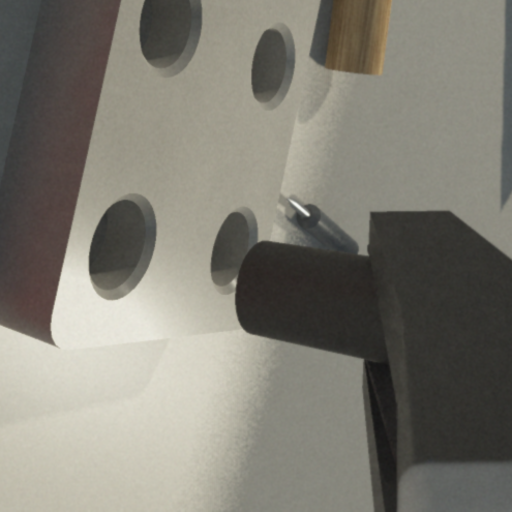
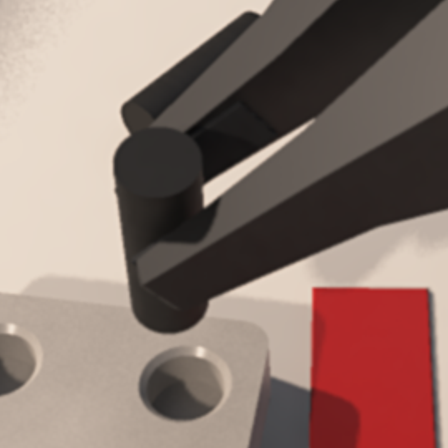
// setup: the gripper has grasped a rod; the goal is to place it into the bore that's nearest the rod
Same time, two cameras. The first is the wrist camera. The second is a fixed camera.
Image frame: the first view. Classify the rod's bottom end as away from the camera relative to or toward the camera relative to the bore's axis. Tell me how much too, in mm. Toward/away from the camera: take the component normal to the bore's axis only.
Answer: away, 1.2 mm
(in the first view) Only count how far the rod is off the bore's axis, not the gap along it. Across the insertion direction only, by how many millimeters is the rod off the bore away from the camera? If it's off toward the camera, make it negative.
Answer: +1.2 mm
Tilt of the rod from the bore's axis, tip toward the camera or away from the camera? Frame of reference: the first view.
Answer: away
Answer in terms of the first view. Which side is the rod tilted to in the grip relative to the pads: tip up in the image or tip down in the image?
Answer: down
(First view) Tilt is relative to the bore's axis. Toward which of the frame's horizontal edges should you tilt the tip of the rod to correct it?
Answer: Toward the top edge
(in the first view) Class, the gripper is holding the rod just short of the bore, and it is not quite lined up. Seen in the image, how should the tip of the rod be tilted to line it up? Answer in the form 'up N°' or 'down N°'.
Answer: up 5.1°
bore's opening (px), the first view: [124, 246]
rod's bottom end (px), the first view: [260, 287]
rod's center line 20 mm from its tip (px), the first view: [368, 307]
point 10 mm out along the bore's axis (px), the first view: [167, 259]
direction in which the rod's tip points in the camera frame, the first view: [-0.83, -0.05, 0.55]
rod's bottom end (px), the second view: [170, 300]
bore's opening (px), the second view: [185, 383]
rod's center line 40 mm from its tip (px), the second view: [159, 183]
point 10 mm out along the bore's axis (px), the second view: [181, 356]
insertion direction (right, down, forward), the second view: [0.02, 0.68, 0.73]
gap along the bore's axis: 28.8 mm
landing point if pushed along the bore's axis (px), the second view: [180, 382]
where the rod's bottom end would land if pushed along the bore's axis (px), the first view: [127, 248]
